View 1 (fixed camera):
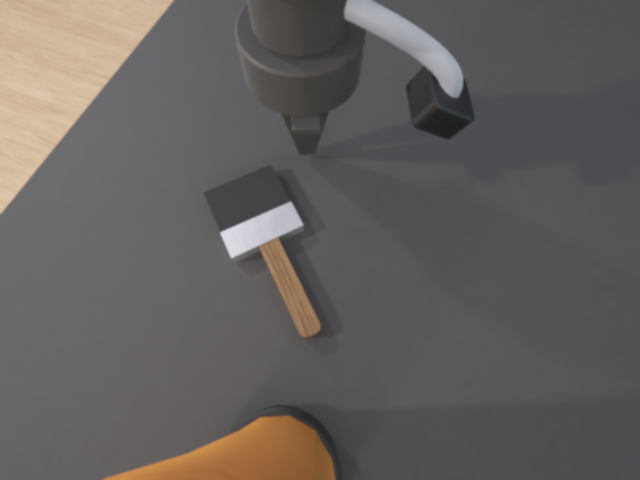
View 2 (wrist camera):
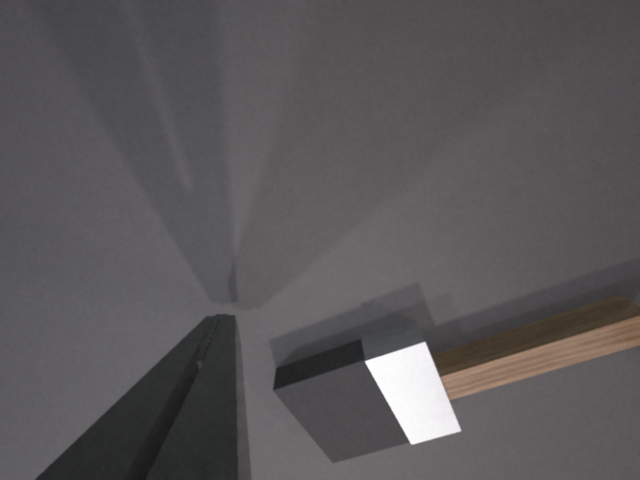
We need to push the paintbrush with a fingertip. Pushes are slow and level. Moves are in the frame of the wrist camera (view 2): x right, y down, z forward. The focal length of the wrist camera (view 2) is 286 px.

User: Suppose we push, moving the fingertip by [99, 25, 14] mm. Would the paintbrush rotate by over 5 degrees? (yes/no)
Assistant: yes

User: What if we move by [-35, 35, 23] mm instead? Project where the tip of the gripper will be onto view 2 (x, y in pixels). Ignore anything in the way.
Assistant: [169, 384]
